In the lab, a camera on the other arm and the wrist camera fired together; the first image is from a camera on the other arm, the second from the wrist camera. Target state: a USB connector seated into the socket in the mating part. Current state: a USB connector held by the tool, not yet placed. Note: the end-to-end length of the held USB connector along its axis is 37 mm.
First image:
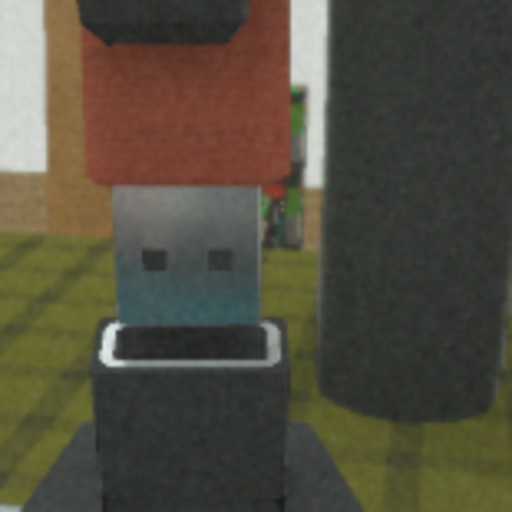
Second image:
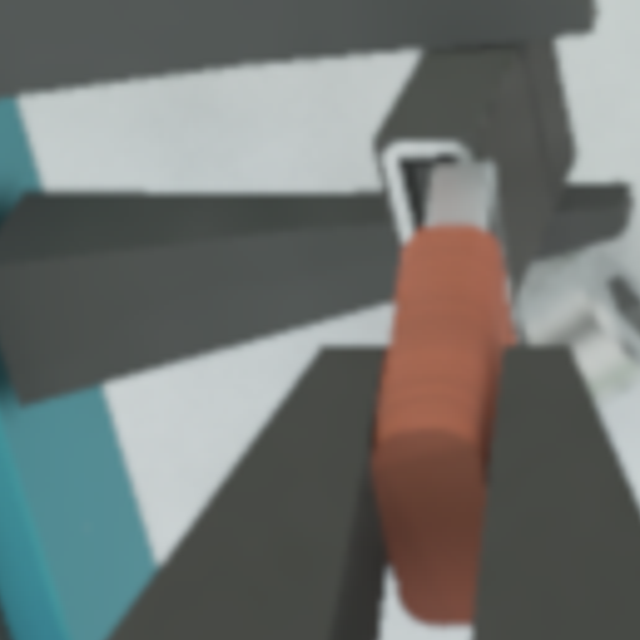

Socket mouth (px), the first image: (190,343)
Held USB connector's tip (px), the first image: (190,318)
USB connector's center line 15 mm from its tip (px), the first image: (187,141)
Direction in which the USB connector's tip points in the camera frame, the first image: [0.01, 0.92, 0.38]
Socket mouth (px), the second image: (442,223)
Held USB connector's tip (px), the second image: (472,228)
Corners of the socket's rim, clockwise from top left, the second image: (394,154), (459,153), (489,291), (426,291)
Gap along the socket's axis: 0.9 mm
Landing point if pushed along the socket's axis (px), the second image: (475,222)
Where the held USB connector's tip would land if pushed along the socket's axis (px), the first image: (190,326)
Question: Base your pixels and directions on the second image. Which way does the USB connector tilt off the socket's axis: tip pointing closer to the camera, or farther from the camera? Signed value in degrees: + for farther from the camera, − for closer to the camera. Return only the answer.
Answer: 6.9
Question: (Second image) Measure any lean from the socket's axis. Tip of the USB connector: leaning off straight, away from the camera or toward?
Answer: Away
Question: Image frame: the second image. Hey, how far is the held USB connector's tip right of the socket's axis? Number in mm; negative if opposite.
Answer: 2.2
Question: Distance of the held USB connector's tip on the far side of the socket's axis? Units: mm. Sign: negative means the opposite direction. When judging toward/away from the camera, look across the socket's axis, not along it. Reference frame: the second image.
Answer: -1.5
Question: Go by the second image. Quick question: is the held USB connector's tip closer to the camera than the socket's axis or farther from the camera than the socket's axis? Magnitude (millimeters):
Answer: 1.5 mm closer
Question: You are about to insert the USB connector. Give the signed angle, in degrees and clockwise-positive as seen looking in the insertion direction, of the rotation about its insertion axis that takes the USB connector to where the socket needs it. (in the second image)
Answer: -2.7°
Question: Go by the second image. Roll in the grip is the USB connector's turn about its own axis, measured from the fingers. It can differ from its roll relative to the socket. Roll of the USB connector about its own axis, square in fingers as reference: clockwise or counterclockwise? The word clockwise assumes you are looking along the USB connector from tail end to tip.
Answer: Counterclockwise
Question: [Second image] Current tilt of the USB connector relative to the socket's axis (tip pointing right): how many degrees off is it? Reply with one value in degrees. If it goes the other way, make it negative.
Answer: -9.8
